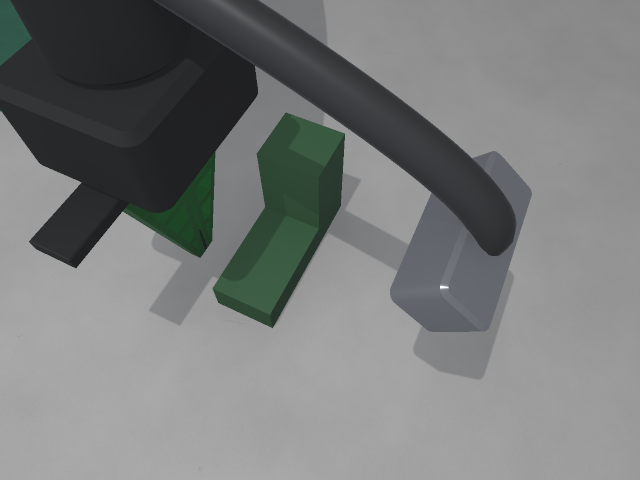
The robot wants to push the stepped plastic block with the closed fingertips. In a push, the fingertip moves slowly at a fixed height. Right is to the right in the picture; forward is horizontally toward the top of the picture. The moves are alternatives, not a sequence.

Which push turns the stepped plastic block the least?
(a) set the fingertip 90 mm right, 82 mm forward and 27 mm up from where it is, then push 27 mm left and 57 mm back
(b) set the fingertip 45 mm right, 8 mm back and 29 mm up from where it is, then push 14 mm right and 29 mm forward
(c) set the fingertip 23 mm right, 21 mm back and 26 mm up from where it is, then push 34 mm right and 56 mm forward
(c)

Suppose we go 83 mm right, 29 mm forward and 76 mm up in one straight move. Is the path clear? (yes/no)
no

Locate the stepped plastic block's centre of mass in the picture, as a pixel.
(291, 211)

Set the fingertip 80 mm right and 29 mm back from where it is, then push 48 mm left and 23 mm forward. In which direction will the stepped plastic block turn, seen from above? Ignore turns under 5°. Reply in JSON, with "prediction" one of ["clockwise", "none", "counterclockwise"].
{"prediction": "clockwise"}

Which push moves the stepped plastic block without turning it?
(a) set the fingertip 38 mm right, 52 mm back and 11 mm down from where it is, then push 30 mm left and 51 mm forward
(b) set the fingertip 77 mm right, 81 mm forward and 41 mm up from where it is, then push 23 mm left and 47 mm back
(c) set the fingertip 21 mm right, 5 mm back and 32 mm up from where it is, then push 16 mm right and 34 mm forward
(b)
